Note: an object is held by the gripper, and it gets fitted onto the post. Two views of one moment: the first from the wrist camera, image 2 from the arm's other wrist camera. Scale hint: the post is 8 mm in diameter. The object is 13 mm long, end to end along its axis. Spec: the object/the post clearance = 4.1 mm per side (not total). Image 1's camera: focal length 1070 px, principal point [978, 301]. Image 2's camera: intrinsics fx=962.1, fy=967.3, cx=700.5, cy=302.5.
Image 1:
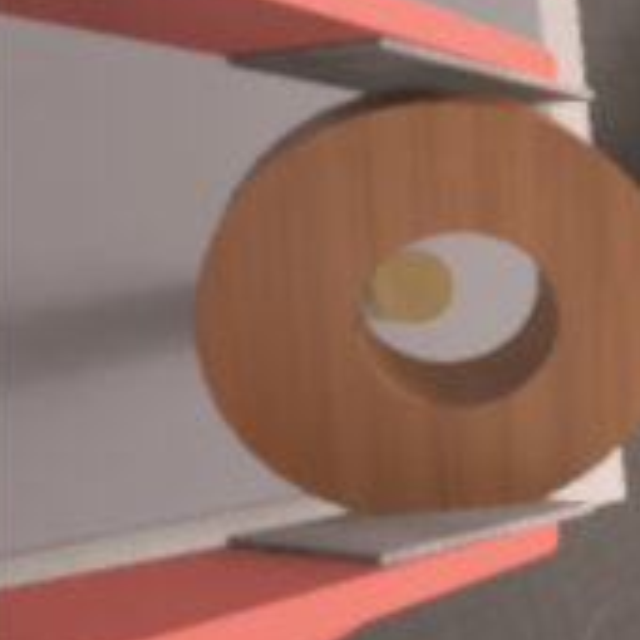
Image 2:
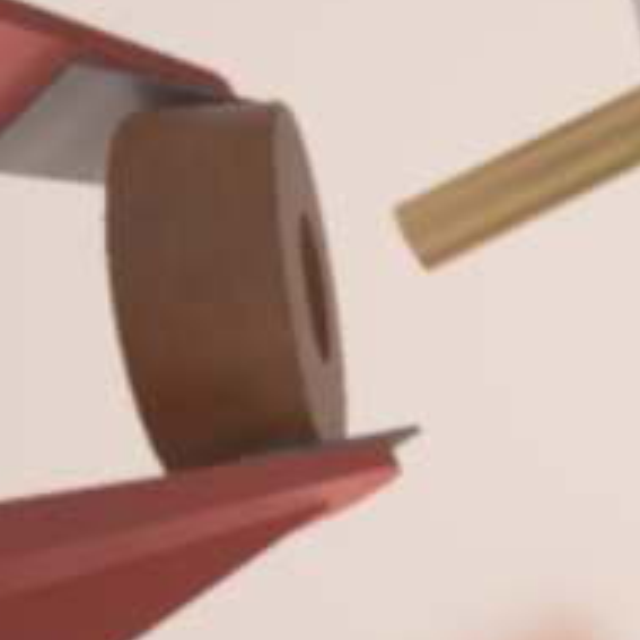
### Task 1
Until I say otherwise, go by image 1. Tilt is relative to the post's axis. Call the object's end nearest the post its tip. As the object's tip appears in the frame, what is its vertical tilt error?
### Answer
Tip tilted up

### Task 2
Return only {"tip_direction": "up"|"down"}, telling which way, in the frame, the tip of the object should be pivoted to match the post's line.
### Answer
{"tip_direction": "down"}

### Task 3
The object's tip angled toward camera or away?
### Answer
away

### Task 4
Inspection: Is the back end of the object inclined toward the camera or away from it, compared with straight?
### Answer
The back end is inclined 15° toward the camera.
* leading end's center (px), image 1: [449, 283]
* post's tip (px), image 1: [415, 286]
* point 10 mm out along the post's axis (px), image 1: [449, 285]
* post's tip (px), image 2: [411, 239]
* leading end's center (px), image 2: [315, 287]
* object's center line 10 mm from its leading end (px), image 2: [212, 300]
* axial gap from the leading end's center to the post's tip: 11.1 mm
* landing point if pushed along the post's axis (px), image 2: [411, 240]
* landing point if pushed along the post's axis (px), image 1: [411, 284]

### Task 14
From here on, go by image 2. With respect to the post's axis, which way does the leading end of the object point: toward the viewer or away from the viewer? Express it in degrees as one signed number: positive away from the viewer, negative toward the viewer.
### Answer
+8

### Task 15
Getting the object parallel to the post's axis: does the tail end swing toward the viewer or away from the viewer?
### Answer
away

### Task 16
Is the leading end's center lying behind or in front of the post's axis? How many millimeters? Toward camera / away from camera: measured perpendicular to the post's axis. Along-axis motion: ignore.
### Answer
in front, 0.4 mm
